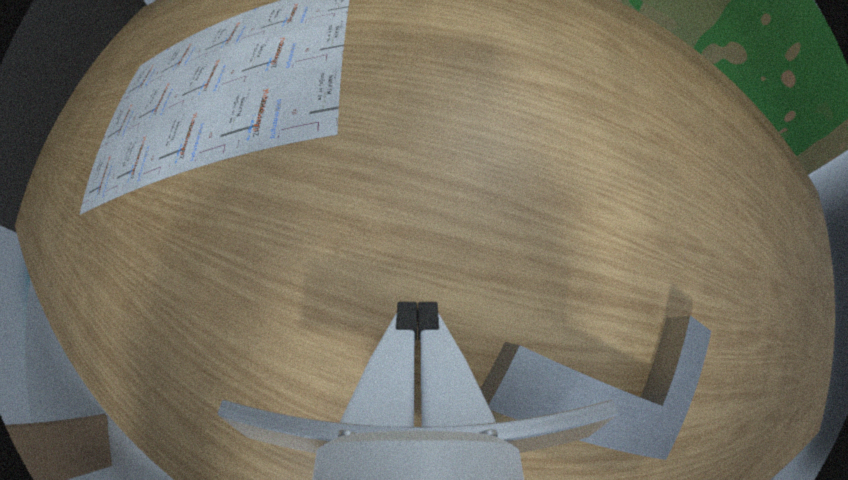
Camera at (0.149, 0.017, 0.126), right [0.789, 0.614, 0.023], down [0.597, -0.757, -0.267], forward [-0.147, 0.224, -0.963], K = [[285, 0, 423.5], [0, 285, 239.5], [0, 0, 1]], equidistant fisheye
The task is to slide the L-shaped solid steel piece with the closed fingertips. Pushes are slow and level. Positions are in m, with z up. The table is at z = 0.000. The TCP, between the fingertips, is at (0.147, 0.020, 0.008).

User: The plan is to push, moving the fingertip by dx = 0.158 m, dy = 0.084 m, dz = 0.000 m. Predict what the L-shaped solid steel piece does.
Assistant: It slides, and turns clockwise by about 55° (seen from above).

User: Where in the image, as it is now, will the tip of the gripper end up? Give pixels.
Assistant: (702, 334)

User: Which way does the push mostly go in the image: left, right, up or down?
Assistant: right

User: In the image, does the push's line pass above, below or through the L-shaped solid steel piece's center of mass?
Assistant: Above it

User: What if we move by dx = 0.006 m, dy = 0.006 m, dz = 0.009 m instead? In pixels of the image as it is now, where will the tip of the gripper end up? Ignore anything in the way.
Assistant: (438, 304)
